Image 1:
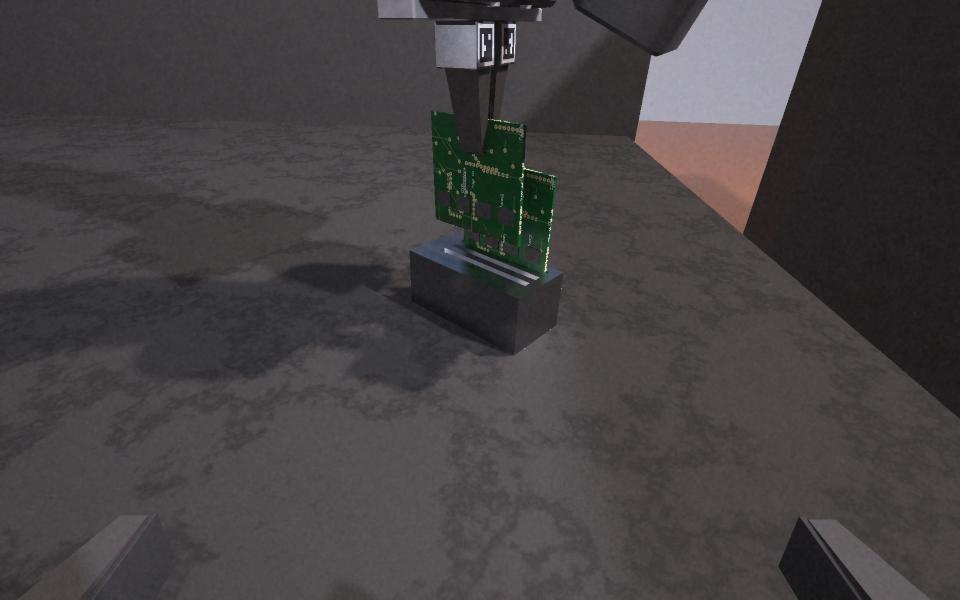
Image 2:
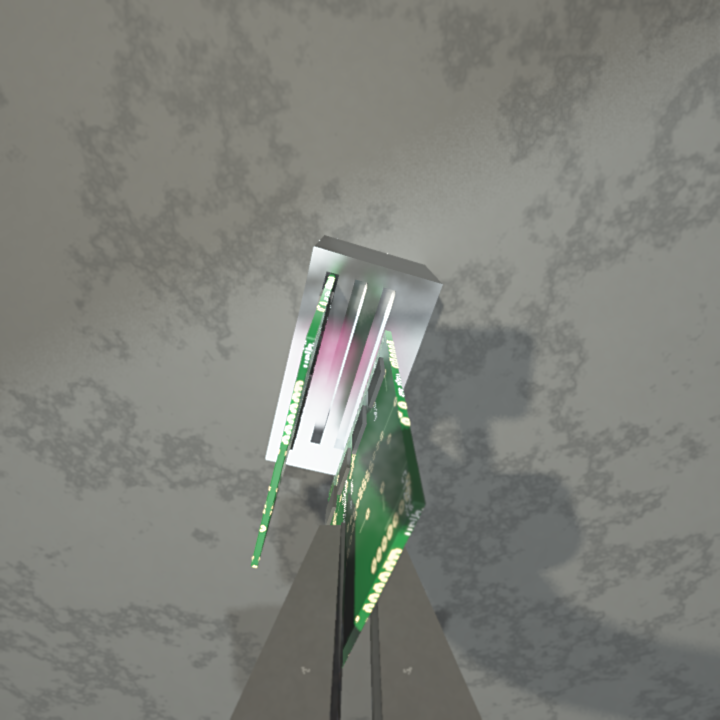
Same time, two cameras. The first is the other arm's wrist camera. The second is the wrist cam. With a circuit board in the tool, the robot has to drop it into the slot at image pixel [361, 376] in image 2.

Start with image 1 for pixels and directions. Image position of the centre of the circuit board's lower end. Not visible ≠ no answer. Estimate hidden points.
(475, 232)

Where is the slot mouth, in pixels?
(482, 265)

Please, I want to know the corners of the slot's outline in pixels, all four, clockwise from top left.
(439, 249), (444, 247), (529, 283), (525, 285)

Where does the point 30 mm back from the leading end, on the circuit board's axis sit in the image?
(475, 174)

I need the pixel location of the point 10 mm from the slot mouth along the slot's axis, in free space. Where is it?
(482, 248)

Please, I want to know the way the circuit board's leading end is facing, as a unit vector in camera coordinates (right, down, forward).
[0.00, 0.86, 0.50]

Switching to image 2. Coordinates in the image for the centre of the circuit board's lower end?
(356, 420)

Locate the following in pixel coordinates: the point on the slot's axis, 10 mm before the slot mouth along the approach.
(361, 391)

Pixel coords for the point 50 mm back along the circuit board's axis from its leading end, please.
(354, 592)

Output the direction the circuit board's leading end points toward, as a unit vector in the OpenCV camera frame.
[0.00, -0.44, 0.90]

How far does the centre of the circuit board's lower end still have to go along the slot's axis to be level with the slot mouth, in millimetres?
18 mm

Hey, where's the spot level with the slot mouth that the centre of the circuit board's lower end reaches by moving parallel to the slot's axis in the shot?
(357, 391)

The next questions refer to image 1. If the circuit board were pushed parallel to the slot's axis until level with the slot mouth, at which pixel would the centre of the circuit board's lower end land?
(474, 262)

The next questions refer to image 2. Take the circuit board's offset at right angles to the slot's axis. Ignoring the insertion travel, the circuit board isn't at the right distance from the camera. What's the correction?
Bring it closer to the camera.

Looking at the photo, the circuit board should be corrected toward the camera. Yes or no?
Yes

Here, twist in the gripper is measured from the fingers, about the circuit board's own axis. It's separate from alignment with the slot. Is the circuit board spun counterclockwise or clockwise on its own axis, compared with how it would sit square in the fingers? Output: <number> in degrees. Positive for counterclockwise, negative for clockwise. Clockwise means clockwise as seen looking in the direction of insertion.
-15.9

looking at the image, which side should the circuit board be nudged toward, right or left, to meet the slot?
right

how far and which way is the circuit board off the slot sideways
1 mm left

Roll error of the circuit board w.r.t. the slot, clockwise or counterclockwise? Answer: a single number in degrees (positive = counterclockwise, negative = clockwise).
-0.4

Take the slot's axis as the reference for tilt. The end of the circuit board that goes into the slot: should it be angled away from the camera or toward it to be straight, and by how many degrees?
Away from the camera, 1.9°

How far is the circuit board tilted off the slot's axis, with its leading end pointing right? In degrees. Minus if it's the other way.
-0.1
